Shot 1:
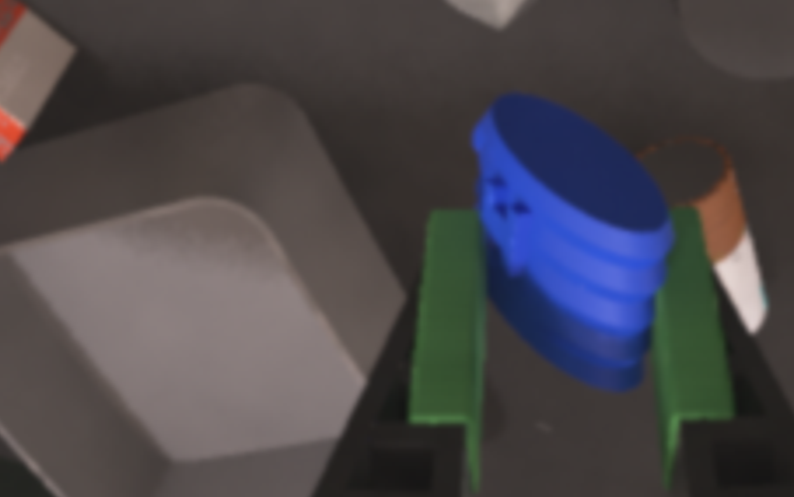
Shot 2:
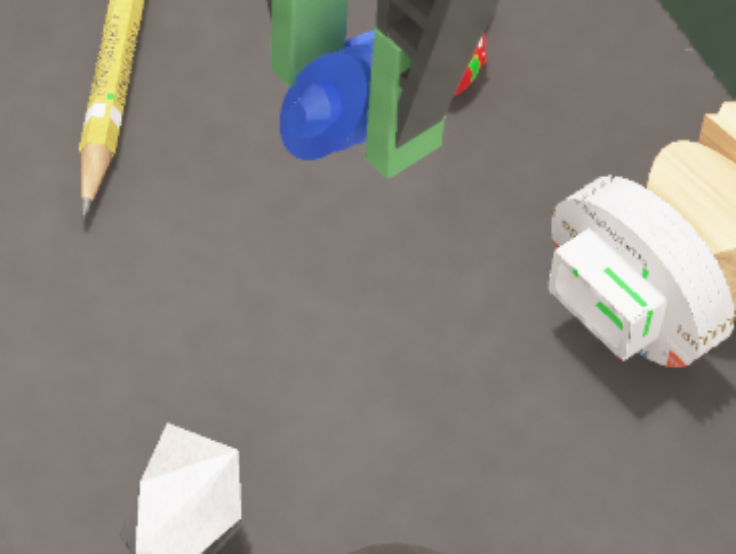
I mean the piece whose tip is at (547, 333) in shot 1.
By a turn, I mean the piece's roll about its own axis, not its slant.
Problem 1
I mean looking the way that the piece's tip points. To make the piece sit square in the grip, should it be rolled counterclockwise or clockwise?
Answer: clockwise
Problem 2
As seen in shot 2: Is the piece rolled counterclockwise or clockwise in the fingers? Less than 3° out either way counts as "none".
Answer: clockwise
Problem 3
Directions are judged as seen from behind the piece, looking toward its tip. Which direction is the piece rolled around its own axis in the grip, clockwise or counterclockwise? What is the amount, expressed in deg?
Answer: 27° counterclockwise
